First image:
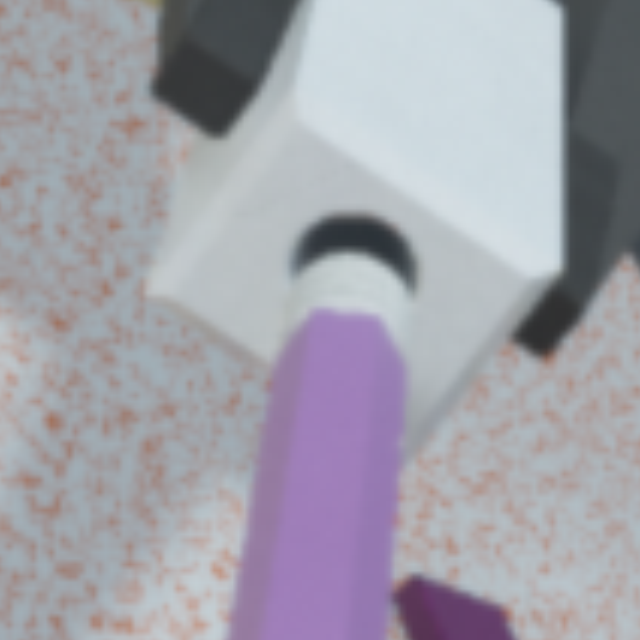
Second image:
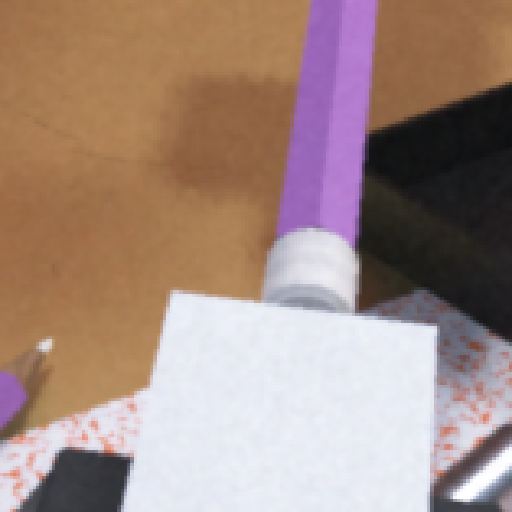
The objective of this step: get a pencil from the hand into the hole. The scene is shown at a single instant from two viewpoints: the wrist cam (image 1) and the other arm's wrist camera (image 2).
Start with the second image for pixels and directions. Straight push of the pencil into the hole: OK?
Yes. It's lined up and straight, so guide it straight in.

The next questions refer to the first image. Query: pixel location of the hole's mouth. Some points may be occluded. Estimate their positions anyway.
(353, 277)

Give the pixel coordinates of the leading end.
(348, 311)

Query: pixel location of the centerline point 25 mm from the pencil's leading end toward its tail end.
(333, 430)

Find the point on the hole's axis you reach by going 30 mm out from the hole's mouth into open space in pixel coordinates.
(331, 414)

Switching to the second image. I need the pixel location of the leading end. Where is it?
(305, 326)

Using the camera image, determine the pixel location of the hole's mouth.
(299, 374)

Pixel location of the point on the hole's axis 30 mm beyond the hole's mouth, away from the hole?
(321, 207)

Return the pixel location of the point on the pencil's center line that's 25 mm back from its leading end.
(321, 191)

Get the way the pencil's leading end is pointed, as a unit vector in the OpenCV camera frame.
[-0.06, 0.59, -0.81]

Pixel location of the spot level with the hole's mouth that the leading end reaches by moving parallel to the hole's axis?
(299, 374)

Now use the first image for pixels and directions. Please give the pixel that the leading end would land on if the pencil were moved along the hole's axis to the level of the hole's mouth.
(353, 277)
